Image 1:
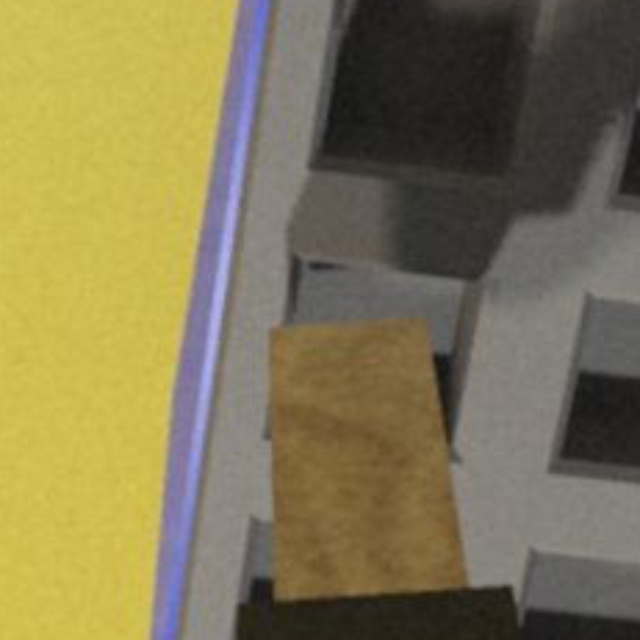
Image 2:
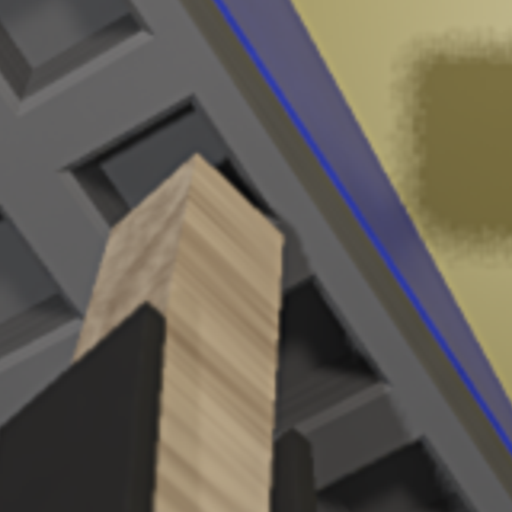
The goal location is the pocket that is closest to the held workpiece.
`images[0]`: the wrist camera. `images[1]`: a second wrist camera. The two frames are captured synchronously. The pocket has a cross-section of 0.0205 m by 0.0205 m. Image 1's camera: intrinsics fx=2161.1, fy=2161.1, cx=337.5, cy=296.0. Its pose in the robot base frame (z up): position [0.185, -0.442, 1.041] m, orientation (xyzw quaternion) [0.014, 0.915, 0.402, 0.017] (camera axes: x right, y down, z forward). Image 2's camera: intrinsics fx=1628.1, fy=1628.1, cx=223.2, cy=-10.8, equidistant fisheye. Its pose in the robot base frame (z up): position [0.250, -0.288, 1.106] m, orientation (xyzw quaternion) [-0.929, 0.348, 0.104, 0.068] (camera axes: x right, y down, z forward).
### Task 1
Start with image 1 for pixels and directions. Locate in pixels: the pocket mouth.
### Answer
[380, 360]

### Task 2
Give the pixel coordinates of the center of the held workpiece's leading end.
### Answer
[351, 386]

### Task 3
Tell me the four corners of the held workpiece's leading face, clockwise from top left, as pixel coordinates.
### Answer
[278, 331], [415, 320], [421, 439], [288, 449]

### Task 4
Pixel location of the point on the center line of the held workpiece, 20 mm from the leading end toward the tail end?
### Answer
[360, 484]

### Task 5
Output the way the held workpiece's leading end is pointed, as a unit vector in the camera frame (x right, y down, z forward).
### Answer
[-0.04, -0.45, 0.89]

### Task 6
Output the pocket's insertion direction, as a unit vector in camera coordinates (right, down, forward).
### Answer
[-0.05, -0.40, 0.92]

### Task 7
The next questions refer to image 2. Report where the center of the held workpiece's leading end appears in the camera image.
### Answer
[197, 230]

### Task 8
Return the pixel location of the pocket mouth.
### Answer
[168, 197]

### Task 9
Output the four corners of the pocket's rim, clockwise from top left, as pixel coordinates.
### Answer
[68, 175], [190, 106], [267, 219], [147, 284]

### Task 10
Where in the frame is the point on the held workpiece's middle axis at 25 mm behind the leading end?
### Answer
[183, 311]

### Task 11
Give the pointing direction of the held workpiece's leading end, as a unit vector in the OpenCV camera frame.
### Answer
[0.05, -0.26, 0.96]

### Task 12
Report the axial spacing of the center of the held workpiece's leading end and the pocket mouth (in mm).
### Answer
11.7

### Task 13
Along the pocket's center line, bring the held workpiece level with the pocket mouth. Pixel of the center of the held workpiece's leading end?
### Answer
[200, 193]

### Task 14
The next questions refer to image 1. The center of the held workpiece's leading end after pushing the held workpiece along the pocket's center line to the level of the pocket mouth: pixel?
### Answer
[345, 340]

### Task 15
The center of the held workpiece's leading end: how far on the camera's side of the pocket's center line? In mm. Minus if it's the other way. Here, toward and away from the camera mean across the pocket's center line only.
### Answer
3.0

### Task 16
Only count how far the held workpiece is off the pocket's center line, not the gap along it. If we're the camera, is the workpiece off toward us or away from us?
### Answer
toward us

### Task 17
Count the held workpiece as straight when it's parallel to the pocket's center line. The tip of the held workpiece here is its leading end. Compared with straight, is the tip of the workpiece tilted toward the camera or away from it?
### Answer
The tip is tilted 3.0° toward the camera.

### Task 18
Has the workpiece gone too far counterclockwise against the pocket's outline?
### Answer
Yes

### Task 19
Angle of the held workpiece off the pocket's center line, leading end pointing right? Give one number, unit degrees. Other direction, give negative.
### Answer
0.9

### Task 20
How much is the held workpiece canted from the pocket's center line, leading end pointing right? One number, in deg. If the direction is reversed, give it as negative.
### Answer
0.9
